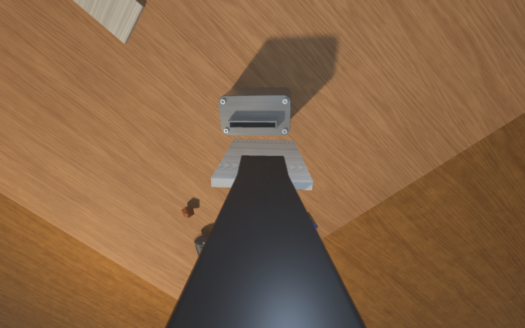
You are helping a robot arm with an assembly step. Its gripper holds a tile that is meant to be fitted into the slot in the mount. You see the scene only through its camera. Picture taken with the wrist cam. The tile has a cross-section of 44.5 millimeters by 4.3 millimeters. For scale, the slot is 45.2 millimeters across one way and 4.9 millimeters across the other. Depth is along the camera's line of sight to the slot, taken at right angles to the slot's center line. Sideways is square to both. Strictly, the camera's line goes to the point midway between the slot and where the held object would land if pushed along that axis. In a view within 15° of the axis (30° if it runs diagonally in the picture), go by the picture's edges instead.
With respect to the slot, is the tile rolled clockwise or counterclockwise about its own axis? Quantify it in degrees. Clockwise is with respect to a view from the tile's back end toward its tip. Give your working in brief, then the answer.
Across its tip, its midline runs from (234, 141) to (294, 143)
Matched to the slot, that would run from (234, 142) to (294, 141)
So it's rolled about 3° clockwise
Answer: 3° clockwise
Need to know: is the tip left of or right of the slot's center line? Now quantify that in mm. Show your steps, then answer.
Tip at (264, 142), slot at (252, 125)
Gap along the axis ≈ 57.1 mm
Pushed straight in, it lands at (270, 119)
Its miss has a component of 15.1 px right
Scale that way ≈ 1.03 px/mm
Offset = 15.1 / 1.03 = 14.7 mm
Answer: 14.7 mm right
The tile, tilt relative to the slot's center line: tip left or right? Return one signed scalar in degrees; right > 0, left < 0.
-2
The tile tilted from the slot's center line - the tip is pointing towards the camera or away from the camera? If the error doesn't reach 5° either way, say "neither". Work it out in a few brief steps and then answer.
If it were straight, the tile would be seen about 23° from end-on
It's seen about 14° from end-on
Its back end leans 23 - 14 = 9° towards the camera, so its tip points away from the camera
Answer: Away
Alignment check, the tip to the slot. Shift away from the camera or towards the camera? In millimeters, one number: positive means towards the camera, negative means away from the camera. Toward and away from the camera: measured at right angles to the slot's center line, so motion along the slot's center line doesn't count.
-12.4
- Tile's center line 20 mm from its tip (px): (263, 149)
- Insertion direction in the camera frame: [0.12, -0.46, 0.88]
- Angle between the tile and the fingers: 8°
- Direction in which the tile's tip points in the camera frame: [0.02, -0.33, 0.94]
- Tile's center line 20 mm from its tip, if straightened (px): (260, 153)
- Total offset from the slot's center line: 19.2 mm
